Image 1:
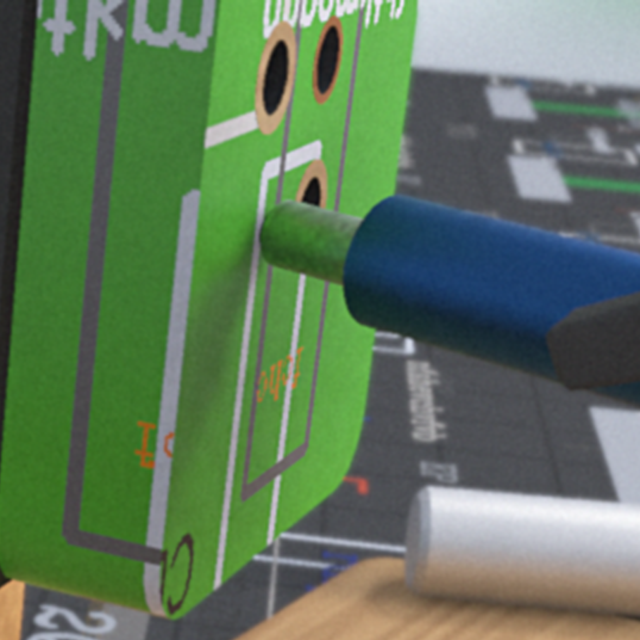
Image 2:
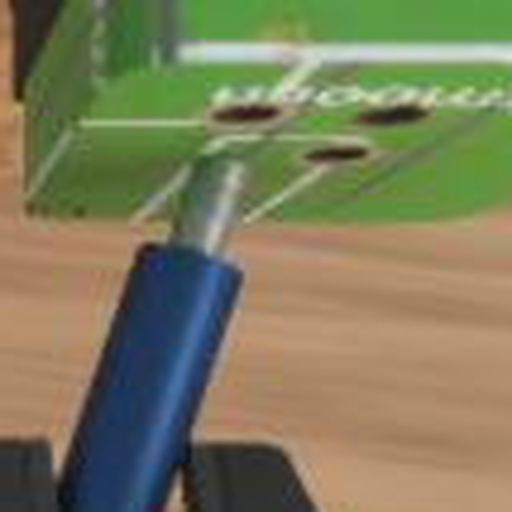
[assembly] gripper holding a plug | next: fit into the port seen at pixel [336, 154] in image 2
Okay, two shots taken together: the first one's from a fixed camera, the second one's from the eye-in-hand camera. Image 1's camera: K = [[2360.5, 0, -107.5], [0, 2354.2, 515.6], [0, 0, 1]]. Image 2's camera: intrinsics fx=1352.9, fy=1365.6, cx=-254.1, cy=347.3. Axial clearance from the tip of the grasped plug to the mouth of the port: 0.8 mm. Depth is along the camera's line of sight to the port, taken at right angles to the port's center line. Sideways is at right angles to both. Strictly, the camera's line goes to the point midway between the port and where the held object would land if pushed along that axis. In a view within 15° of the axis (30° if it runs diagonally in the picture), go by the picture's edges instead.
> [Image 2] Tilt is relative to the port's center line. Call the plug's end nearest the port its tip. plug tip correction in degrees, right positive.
-18.3
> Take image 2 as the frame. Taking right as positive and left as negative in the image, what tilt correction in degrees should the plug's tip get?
-18.3°
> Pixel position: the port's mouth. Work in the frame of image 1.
(308, 211)
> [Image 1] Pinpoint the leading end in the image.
(274, 231)
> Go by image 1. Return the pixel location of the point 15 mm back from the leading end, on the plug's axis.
(427, 272)
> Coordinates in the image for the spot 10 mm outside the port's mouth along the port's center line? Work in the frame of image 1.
(423, 230)
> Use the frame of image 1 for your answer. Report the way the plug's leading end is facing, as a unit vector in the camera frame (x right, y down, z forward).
[-0.67, -0.30, 0.68]
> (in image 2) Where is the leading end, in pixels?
(225, 160)
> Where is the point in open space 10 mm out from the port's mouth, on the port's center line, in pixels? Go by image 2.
(339, 254)
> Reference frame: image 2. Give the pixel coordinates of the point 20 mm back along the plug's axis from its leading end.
(160, 348)
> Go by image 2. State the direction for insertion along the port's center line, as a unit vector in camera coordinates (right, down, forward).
[0.02, -0.99, 0.13]
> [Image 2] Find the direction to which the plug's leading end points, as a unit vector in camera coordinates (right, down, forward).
[0.35, -0.93, 0.10]
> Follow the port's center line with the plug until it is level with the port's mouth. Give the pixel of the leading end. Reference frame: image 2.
(224, 152)
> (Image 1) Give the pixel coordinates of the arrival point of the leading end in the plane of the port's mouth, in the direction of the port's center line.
(265, 229)
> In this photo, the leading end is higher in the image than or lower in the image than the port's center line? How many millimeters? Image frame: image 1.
Lower, 2.1 mm
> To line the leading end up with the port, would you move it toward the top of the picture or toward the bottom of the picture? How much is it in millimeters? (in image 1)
Up, 2.1 mm
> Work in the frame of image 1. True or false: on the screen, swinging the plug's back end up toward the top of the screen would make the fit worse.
False
